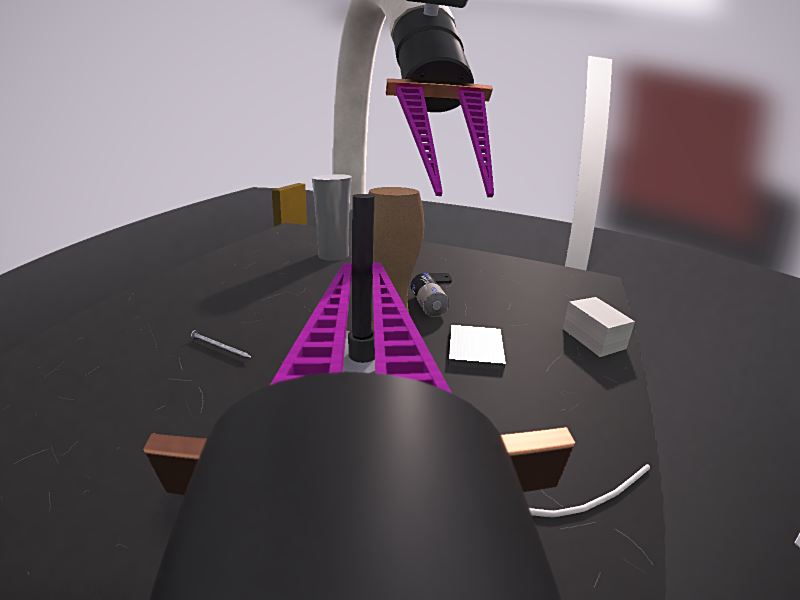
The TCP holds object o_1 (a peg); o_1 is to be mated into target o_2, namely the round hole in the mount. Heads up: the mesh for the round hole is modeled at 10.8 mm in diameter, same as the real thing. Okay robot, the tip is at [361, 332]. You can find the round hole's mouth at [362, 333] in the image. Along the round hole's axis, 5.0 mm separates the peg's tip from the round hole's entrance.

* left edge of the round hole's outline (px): [352, 334]
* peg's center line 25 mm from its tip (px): [361, 286]
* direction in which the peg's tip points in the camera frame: [-0.05, 0.90, 0.43]
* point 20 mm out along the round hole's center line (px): [361, 299]
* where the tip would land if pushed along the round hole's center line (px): [361, 340]
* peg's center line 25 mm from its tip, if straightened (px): [360, 286]
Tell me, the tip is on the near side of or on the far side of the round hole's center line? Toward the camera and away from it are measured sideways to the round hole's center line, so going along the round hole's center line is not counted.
near side
